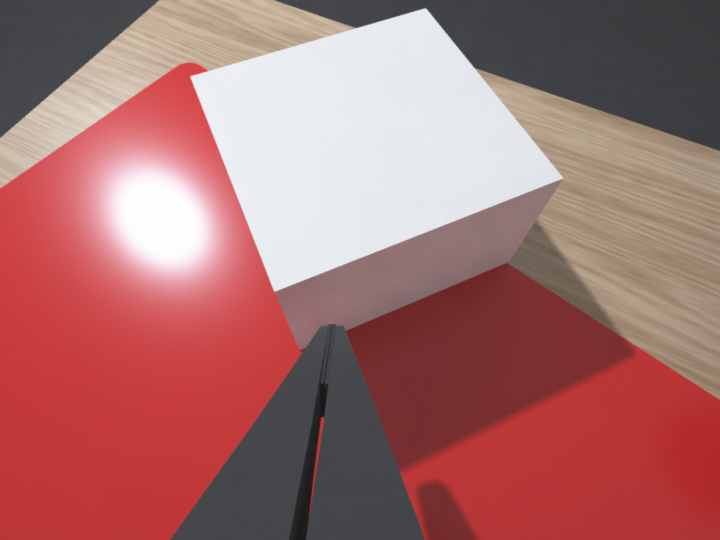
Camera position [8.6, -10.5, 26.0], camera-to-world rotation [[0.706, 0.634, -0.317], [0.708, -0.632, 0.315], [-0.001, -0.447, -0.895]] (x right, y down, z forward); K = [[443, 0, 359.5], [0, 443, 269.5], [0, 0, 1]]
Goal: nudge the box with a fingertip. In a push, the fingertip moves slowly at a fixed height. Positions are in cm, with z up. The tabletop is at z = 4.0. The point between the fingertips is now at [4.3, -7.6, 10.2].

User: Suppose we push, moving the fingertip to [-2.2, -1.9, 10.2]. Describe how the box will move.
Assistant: It slides, and turns clockwise by about 15° (seen from above).

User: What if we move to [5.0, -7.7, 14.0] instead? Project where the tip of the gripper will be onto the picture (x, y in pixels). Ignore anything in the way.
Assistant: [342, 314]

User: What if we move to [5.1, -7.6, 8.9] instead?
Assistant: [349, 362]
